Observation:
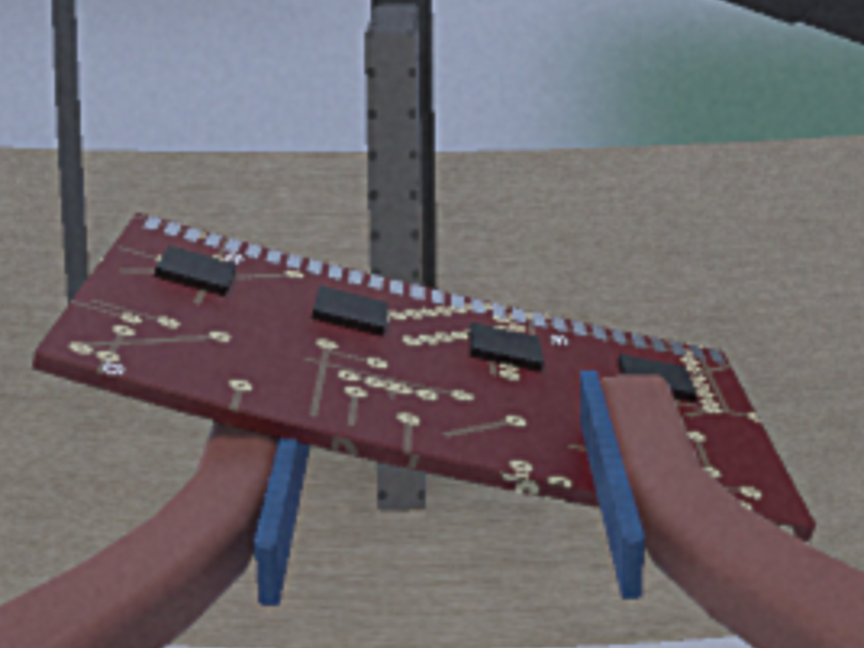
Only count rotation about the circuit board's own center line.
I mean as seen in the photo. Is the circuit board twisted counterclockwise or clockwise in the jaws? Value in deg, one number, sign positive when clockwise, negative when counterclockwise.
15

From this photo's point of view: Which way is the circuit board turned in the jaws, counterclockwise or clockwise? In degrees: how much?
Clockwise, 15 degrees

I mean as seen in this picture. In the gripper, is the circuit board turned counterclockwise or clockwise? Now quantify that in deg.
Clockwise, 15 degrees

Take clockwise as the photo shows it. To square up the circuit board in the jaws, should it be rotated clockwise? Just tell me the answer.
No
